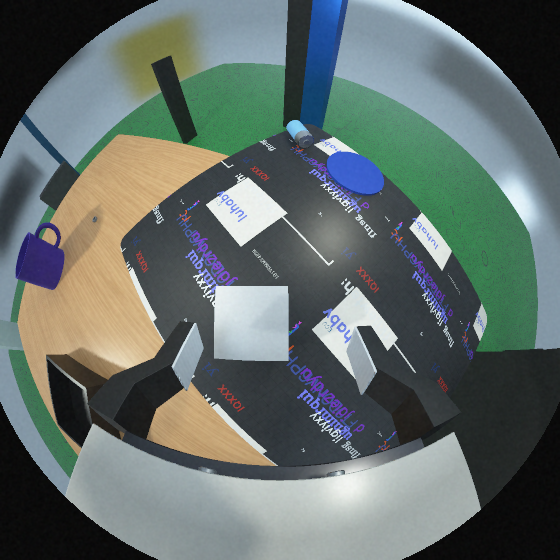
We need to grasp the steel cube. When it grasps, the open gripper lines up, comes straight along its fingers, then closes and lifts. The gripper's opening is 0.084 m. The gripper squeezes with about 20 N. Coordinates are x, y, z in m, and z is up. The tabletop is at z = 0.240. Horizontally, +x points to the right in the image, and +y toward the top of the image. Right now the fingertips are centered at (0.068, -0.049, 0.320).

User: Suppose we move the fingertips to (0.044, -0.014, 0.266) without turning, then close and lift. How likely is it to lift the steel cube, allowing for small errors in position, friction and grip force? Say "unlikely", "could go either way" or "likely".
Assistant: likely

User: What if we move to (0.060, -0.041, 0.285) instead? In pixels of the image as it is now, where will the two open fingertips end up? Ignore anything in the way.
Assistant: (208, 321) and (321, 324)

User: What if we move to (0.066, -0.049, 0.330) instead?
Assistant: (190, 336) and (353, 340)
